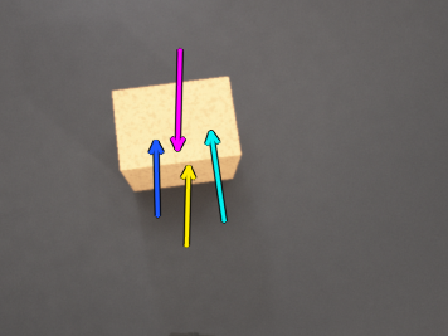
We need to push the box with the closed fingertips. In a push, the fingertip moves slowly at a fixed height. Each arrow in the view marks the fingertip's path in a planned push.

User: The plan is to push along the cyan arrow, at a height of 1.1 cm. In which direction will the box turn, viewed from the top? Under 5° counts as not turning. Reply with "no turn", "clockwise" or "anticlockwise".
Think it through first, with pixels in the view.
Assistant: The push goes from (224, 220) to (211, 132).
In the view, it goes mostly up.
The center of mass is at (177, 138). Projected to the push's height, it's at (178, 146).
The push's line passes right of the center of mass.
Pushing up, right of the center of mass, turns it counterclockwise.
Answer: anticlockwise
